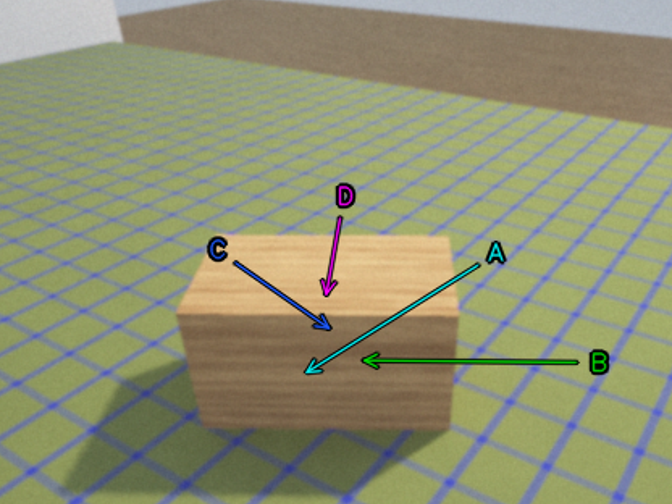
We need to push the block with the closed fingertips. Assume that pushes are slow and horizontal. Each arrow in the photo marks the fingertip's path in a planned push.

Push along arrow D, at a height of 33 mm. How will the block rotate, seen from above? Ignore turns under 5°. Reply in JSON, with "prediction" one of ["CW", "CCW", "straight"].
{"prediction": "straight"}
